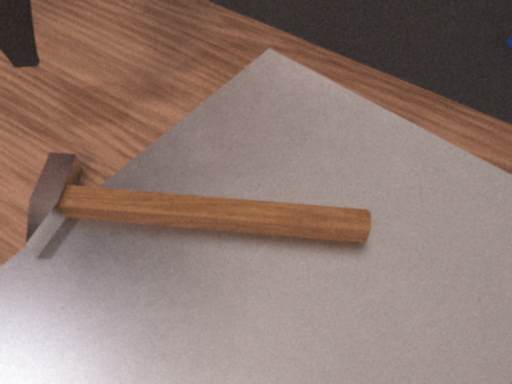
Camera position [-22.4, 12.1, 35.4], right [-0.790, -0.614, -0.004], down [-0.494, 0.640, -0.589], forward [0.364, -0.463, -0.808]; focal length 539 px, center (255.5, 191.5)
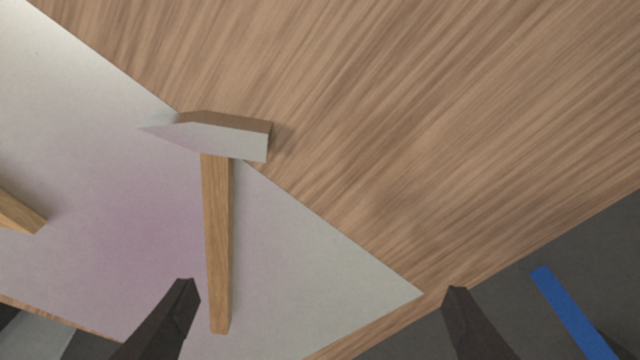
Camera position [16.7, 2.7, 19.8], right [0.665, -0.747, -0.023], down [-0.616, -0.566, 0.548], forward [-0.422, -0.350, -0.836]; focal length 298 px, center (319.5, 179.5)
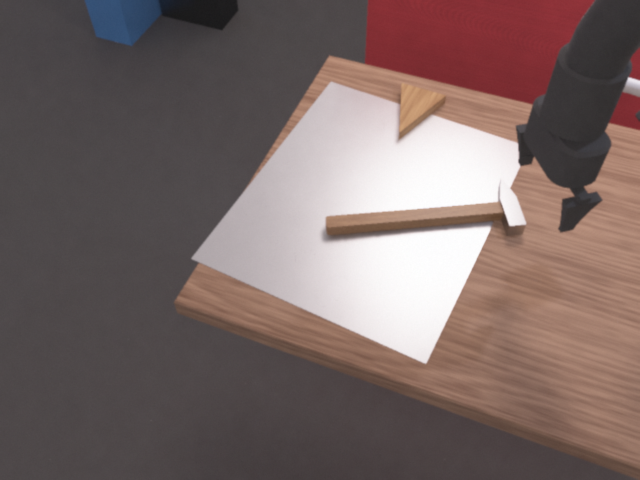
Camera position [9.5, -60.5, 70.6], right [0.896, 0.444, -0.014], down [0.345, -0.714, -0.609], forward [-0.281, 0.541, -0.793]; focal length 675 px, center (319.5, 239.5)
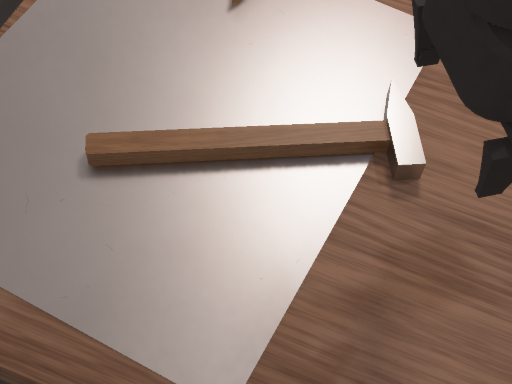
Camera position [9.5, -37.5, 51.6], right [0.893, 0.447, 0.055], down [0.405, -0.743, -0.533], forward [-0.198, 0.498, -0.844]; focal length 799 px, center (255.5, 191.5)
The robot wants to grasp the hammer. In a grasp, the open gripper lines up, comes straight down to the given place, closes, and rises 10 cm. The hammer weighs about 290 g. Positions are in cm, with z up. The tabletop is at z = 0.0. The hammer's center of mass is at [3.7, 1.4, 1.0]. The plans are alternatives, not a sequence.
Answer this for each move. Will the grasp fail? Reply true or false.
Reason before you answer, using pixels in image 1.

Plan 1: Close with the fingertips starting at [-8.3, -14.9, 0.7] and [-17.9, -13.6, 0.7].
Open fingertips: [321, 146] and [416, 214]
Their height above the table: 0.7 cm
Way in: clear.
Between the pads: nothing. They close 2.2 cm to the side of it.
Answer: true

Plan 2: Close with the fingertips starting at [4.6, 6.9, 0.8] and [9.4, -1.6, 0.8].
Open fingertips: [14, 241] and [61, 144]
Their height above the table: 0.8 cm
Way in: clear.
The fingers overlap it by 1.4 cm from their tips.
They meet a corner or a slope.
That's too steep for friction to hold.
Answer: true

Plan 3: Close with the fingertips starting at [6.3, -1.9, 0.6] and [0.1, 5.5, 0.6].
Open fingertips: [89, 160] and [70, 263]
Their height above the table: 0.6 cm
Way in: clear.
The fingers overlap it by 1.6 cm from their tips.
Width at the pads: 4.6 cm
Once gripped, the pads press on it head-on.
Weight: about 290 g
Center of mass: [78, 197], 0.4 cm horizontally from the middle of where it's gripped
The pads can hold that.
Answer: false

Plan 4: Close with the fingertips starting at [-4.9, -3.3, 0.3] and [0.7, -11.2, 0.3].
Open fingertips: [202, 219] and [213, 127]
Their height above the table: 0.3 cm
Way in: a finger hits the hammer at [191, 210].
Answer: true

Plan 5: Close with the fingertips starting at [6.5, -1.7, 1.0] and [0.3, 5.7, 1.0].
Open fingertips: [85, 157] and [64, 260]
Their height above the table: 1.0 cm
Way in: clear.
The fingers overlap it by 1.1 cm from their tips.
Width at the pads: 4.8 cm
Once gripped, the pads press on it about 5° from head-on.
Weight: about 290 g
Center of mass: [78, 197], 1.0 cm horizontally from the middle of where it's gripped
The pads can hold that.
Answer: false

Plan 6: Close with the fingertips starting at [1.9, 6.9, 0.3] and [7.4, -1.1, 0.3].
Open fingertips: [40, 264] and [73, 162]
Their height above the table: 0.3 cm
Way in: clear.
The fingers overlap it by 1.9 cm from their tips.
Width at the pads: 8.4 cm
Once gripped, the pads press on it head-on.
Weight: about 290 g
Center of mass: [78, 197], 1.7 cm horizontally from the middle of where it's gripped
The pads can hold that.
Answer: false

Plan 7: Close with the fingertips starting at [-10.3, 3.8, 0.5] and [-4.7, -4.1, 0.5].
Open fingertips: [191, 329] and [205, 210]
Their height above the table: 0.5 cm
Way in: a finger hits the hammer at [213, 202].
Answer: true
